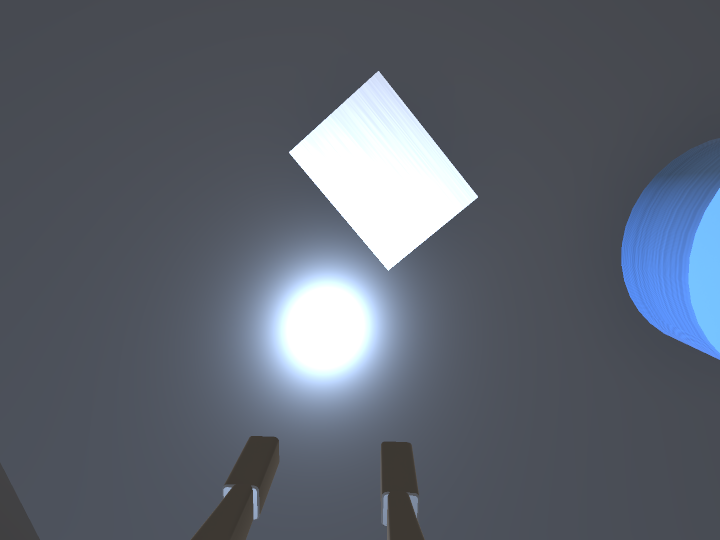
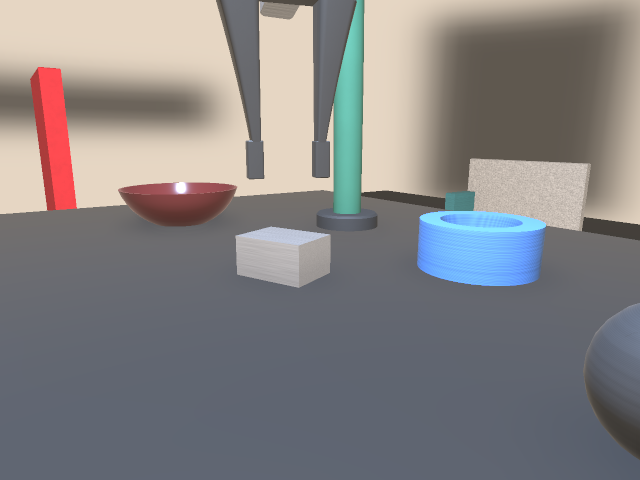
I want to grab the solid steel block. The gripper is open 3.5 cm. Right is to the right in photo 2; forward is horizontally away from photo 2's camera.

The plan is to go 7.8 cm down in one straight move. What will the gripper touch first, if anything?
Nothing
